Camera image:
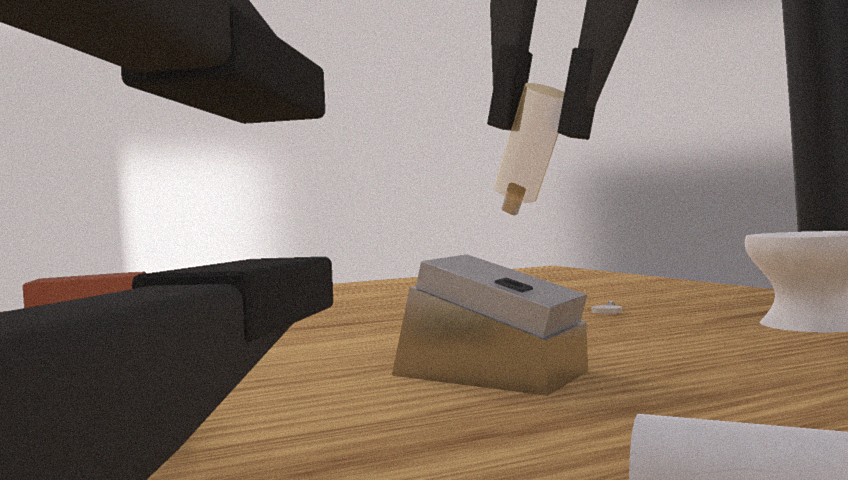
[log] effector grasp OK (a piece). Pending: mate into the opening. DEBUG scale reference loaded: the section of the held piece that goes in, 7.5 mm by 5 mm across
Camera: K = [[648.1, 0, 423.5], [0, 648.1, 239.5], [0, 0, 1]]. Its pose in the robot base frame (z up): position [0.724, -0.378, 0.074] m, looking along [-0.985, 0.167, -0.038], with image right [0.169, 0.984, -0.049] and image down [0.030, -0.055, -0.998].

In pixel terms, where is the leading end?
(509, 211)
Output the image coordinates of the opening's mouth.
(514, 283)
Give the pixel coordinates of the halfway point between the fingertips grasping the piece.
(537, 132)
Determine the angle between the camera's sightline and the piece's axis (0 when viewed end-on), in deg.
68
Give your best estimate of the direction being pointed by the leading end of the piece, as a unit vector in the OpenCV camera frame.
[-0.22, 0.87, 0.45]
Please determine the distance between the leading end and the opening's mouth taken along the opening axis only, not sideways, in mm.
29
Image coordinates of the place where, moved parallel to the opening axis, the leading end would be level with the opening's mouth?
(495, 276)
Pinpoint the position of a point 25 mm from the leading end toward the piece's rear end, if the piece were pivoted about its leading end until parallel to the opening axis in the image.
(522, 154)
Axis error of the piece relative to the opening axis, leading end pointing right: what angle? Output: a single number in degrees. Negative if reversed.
-5
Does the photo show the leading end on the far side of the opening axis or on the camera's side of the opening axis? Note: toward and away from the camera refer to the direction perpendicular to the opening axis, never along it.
far side
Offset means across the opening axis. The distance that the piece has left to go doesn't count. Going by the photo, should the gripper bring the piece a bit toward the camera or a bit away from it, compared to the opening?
A bit toward the camera, 5 mm.
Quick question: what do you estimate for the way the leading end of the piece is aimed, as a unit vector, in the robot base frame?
[-0.45, -0.19, -0.87]
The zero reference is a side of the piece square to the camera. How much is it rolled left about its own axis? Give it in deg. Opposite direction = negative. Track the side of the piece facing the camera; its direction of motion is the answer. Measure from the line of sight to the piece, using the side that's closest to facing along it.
22
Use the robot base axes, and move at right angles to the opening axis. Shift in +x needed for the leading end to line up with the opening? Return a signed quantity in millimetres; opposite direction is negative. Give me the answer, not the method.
8
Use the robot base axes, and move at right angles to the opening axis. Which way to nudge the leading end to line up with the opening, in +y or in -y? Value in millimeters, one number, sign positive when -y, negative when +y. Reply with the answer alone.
-6
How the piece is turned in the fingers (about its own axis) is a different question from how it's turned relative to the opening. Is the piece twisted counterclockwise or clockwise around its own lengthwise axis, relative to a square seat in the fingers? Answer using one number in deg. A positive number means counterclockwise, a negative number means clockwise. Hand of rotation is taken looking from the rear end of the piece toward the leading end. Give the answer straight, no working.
-2
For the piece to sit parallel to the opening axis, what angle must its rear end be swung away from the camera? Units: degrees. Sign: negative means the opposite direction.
14
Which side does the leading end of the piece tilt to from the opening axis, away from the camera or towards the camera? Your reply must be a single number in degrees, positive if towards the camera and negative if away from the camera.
-14
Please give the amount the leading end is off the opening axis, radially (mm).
10
